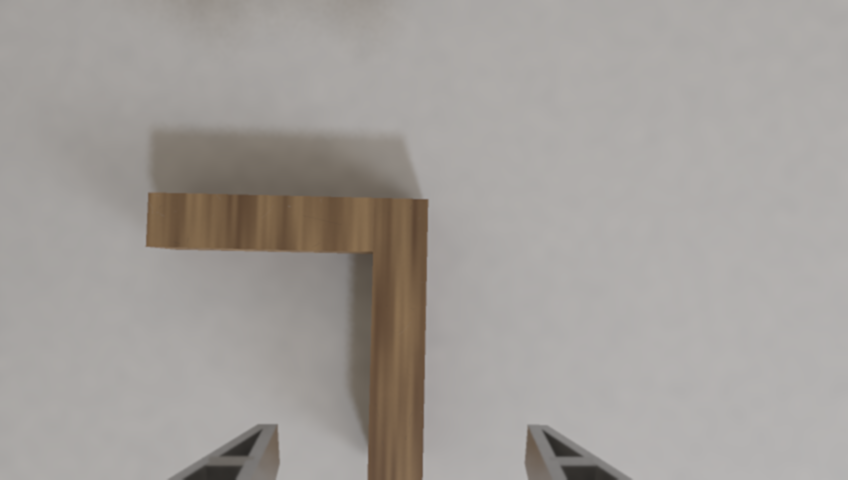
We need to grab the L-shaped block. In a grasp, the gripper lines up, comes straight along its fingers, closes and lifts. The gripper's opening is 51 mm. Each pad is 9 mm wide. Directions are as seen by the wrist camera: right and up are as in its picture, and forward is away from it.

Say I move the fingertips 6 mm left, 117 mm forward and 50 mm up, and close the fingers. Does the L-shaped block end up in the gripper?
No.

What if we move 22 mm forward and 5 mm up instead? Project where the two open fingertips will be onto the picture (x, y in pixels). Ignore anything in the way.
[300, 392] and [510, 393]

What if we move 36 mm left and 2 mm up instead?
[105, 434] and [354, 434]

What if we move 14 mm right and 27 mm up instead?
[347, 312] and [593, 314]

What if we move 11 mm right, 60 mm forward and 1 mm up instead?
[362, 375] and [529, 376]
